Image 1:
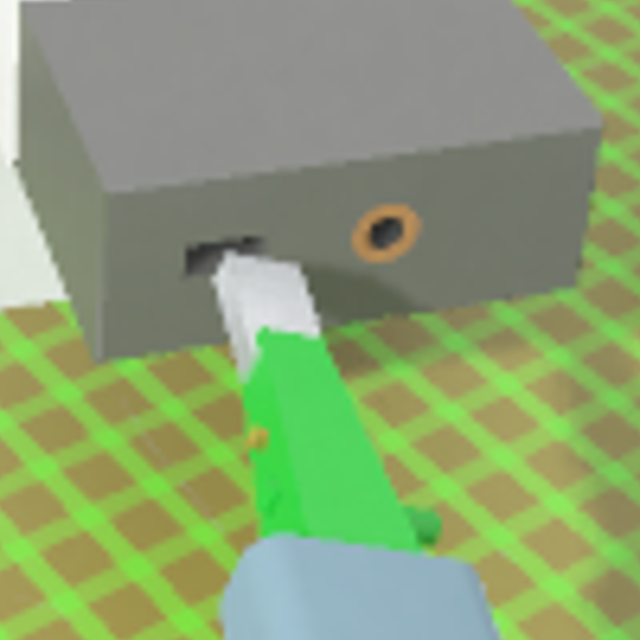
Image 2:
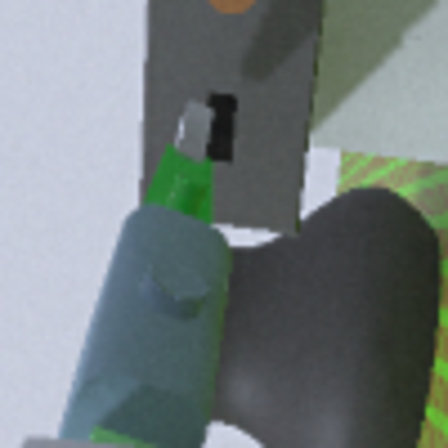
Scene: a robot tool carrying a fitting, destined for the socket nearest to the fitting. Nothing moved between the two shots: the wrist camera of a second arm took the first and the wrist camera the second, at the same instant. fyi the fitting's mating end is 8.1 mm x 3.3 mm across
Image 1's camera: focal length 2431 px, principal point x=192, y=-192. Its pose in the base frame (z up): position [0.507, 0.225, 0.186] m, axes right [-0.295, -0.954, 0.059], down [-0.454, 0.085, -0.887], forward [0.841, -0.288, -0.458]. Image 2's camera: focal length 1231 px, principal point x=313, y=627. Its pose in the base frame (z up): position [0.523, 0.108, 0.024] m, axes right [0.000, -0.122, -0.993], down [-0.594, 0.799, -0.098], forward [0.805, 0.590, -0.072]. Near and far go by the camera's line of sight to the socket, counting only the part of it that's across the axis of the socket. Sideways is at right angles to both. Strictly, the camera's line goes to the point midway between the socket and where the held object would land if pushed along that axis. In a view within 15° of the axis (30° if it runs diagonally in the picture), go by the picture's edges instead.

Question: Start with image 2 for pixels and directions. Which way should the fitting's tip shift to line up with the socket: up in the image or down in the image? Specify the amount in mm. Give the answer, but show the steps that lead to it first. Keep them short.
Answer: Tip at x=191, y=132, socket at x=220, y=128
Gap along the axis ≈ 7.0 mm
Pushed straight in, it lands at x=195, y=118
Its miss has a component of 9.6 px up in the image
Scale that way ≈ 7.81 px/mm
Offset = 9.6 / 7.81 = 1.2 mm
=> 1.2 mm down

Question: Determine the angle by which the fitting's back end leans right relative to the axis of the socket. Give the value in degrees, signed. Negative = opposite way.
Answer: -1

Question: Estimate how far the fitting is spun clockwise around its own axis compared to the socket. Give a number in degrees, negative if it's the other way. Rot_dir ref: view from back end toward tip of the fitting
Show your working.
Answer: Across its tip, its midline runs from x=179, y=127 to x=202, y=137
Matched to the socket, that would run from x=179, y=131 to x=203, y=134
So it's rolled about 16° clockwise
=> +16

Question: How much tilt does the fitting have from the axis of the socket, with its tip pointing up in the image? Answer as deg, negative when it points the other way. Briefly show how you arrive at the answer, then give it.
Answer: Tip at x=191, y=132
50 mm back along its center line: x=147, y=338
If it were straight, that would be at x=150, y=272
The difference has a component of 68.2 px down in the image
At about 9.77 px/mm, that's 68.2 / 9.77 = 7.0 mm
Its back end leans asin(7.0 / 50) = 8° that way, so its tip points up in the image
=> +8
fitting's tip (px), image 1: x=256, y=271
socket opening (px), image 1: x=225, y=256
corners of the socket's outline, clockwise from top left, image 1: x=185, y=246, x=266, y=235, x=263, y=265, x=183, y=277
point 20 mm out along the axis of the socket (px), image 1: x=288, y=383
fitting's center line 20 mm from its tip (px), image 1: x=295, y=405
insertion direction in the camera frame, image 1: [-0.29, -0.45, 0.84]
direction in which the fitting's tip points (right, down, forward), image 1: [-0.16, -0.46, 0.87]
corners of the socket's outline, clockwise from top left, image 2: x=207, y=91, x=237, y=95, x=232, y=163, x=203, y=159
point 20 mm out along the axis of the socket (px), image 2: x=210, y=172
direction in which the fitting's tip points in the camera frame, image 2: [0.02, -0.70, 0.71]
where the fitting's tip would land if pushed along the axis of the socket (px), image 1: x=234, y=229
